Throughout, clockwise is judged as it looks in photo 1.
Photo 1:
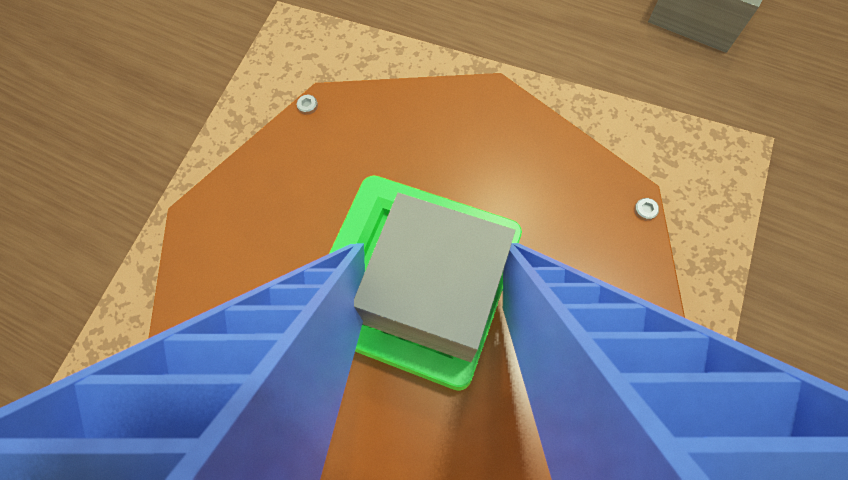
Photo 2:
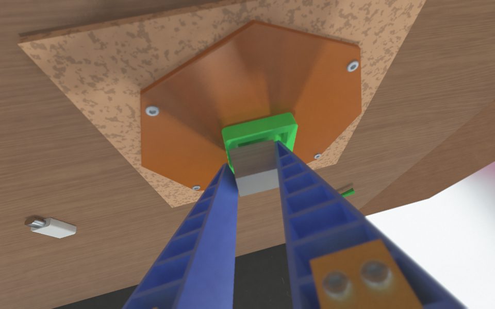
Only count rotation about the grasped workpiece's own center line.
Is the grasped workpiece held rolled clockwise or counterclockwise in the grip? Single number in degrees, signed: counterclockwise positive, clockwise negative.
-20
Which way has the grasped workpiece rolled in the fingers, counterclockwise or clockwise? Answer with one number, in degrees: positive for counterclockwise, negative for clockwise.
-20
